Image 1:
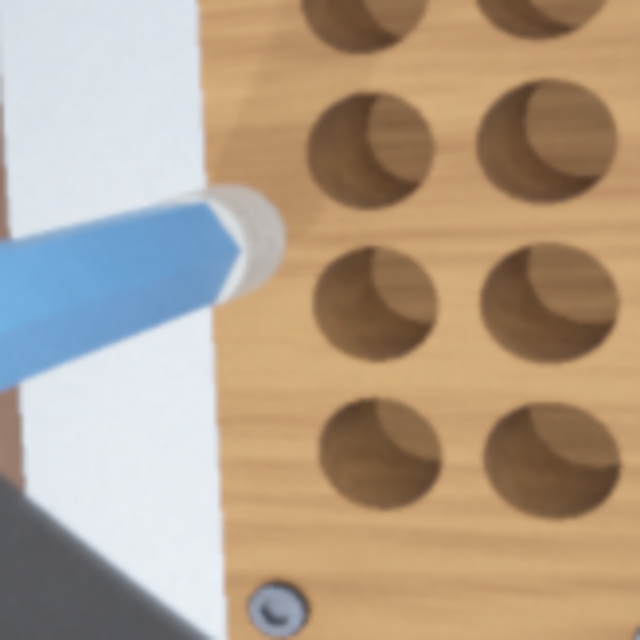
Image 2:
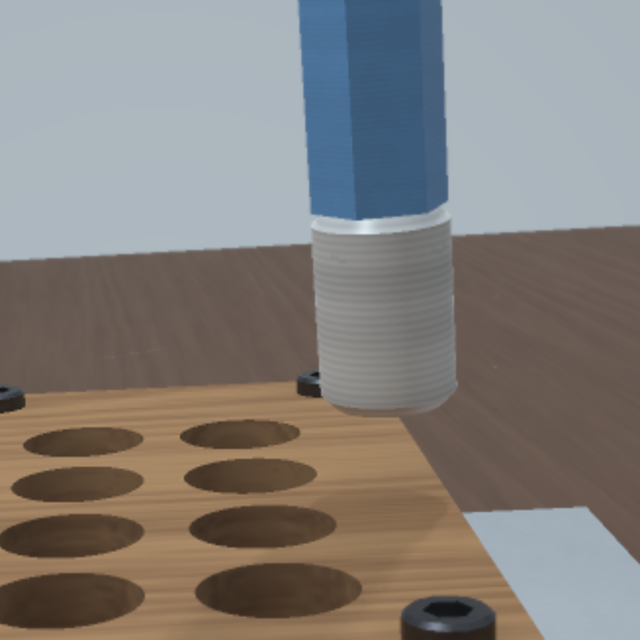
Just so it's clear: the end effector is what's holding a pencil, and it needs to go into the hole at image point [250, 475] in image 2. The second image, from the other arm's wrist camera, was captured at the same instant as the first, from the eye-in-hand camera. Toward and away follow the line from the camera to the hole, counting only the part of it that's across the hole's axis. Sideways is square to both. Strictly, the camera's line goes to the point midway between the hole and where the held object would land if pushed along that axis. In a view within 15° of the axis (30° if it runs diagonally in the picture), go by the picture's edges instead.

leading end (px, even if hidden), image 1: (229, 239)
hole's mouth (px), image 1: (374, 304)
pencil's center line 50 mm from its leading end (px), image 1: (33, 301)
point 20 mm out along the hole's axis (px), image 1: (311, 344)
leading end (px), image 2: (388, 402)
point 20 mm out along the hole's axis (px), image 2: (241, 230)
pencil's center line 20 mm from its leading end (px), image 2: (376, 138)
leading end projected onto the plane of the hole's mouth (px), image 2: (390, 493)
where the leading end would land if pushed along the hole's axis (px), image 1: (254, 228)
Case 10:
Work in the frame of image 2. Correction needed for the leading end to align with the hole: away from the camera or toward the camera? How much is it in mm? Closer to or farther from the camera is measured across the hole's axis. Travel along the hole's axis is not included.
away, 6.4 mm
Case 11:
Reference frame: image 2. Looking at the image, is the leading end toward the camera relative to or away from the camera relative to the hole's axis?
toward
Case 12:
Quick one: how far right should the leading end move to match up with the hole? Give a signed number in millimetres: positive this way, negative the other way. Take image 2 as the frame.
-11.1
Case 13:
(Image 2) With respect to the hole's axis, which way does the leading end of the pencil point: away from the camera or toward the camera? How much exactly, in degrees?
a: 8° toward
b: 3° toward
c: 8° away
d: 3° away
d
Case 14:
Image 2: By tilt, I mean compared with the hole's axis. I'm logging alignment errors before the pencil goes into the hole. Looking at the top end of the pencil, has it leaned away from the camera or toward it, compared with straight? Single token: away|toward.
toward
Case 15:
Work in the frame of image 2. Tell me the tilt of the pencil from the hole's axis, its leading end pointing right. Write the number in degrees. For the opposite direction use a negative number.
2
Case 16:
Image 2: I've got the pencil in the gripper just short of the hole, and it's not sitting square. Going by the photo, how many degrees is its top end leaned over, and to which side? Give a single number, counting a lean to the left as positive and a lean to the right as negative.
2°
